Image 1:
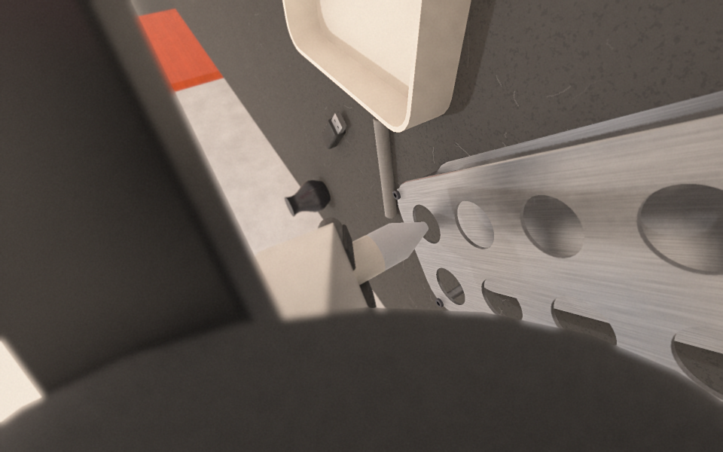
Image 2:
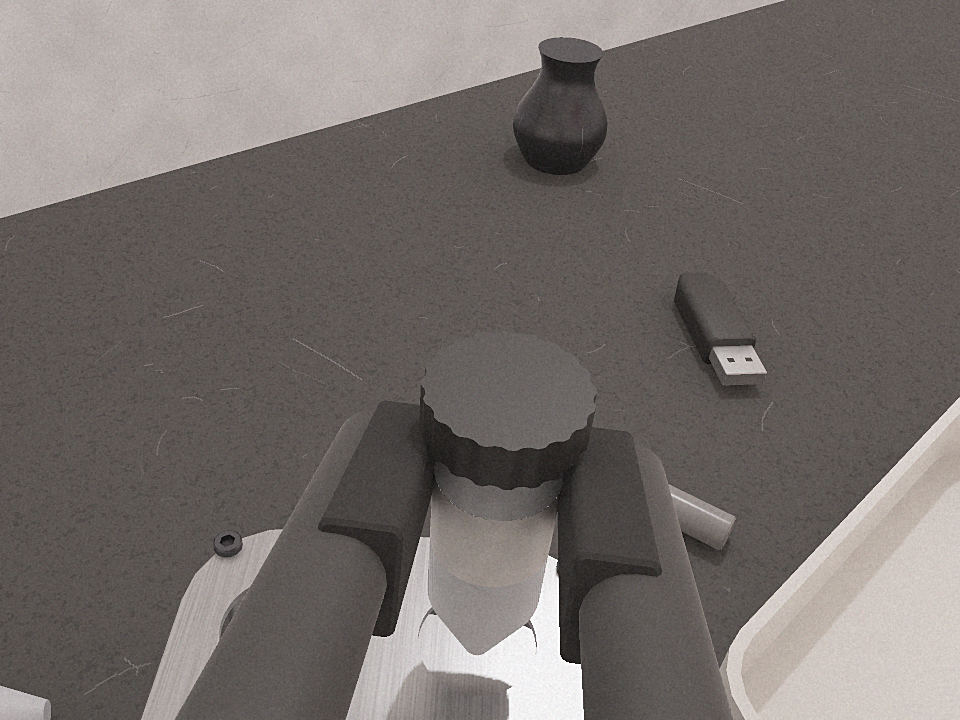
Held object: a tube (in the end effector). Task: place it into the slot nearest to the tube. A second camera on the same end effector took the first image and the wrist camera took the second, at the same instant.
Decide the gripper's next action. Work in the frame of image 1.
Move the tube 1.6 mm farther from the camera. Then guide it straight in.

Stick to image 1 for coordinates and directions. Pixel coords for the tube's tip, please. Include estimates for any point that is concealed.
(425, 226)

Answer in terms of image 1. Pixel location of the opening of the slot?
(425, 224)

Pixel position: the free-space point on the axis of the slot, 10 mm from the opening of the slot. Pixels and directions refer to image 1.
(409, 233)

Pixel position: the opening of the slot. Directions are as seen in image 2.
(477, 639)

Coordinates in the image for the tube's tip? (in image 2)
(476, 643)

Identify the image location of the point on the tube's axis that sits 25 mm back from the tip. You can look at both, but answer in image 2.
(488, 552)

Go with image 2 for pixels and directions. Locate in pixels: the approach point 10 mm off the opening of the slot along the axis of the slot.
(481, 606)

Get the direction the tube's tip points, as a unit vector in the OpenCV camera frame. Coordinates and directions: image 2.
[-0.07, 0.76, 0.65]

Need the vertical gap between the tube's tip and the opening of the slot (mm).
1.6

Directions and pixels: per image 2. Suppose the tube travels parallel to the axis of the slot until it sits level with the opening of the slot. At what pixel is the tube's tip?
(476, 648)

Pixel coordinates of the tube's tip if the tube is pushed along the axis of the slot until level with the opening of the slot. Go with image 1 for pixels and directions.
(428, 224)

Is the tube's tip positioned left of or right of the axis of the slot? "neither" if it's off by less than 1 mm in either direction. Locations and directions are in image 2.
neither

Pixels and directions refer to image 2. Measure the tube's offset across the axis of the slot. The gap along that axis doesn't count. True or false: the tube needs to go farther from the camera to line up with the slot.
True

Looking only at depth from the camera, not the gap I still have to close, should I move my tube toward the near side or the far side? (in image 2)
Toward the far side.
